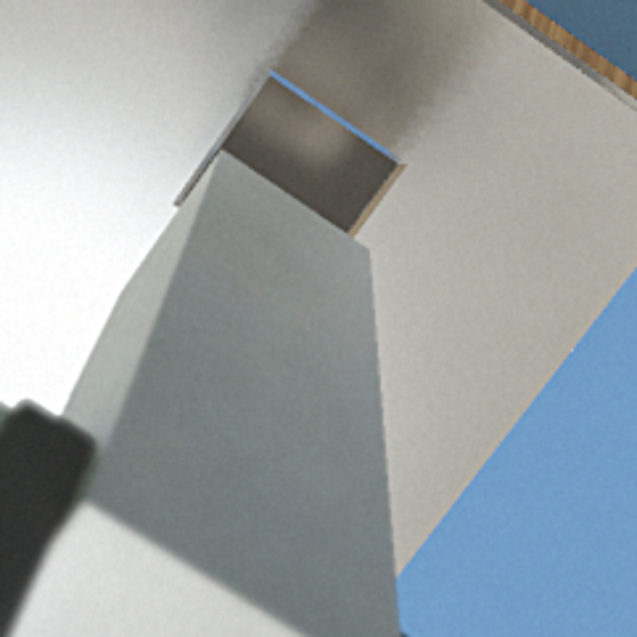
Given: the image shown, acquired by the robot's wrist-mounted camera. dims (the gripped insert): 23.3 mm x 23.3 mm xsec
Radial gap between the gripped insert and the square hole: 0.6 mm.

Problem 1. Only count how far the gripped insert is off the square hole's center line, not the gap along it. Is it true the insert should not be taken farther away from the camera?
Yes

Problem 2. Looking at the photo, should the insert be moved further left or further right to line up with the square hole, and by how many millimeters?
Further right, 3 mm
